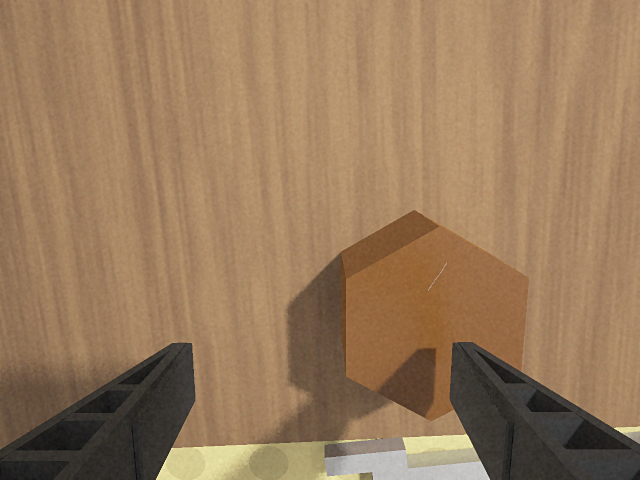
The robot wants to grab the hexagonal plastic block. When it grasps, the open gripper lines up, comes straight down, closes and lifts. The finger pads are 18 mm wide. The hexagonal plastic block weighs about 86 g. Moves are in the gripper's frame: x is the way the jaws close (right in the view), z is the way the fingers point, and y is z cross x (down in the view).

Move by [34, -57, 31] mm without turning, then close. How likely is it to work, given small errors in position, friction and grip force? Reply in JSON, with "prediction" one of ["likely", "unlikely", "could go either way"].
{"prediction": "unlikely"}

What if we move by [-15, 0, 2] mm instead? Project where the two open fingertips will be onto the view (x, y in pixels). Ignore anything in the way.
[142, 367] and [394, 367]

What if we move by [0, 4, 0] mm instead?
[195, 385] and [449, 384]
